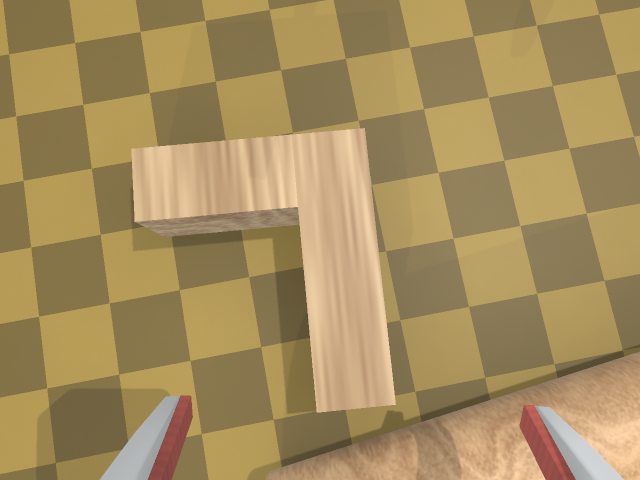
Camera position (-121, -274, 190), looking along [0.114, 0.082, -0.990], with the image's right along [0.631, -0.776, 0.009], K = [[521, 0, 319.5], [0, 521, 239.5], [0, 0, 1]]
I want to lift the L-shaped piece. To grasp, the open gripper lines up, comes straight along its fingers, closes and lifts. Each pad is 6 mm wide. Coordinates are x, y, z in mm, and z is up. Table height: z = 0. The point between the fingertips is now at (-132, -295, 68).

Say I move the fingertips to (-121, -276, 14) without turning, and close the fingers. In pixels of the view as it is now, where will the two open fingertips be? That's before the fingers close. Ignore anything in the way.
(207, 312) and (429, 318)

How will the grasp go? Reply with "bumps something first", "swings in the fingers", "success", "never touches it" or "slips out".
success
